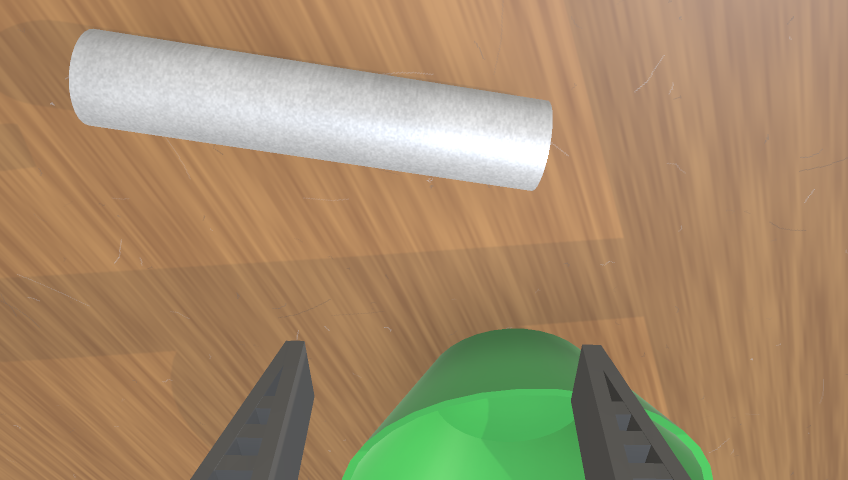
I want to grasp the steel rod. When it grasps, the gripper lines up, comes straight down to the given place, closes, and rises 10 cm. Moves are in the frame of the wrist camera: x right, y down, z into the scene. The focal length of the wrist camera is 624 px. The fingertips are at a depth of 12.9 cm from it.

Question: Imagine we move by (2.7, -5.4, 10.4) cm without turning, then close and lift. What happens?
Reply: A finger hits the steel rod on the way in.

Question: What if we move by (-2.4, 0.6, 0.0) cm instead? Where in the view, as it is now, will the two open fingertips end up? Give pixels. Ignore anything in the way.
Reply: (192, 398) and (456, 402)

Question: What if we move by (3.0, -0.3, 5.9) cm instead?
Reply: (443, 317) and (626, 320)

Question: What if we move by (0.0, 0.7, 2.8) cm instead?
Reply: (329, 375) and (549, 378)
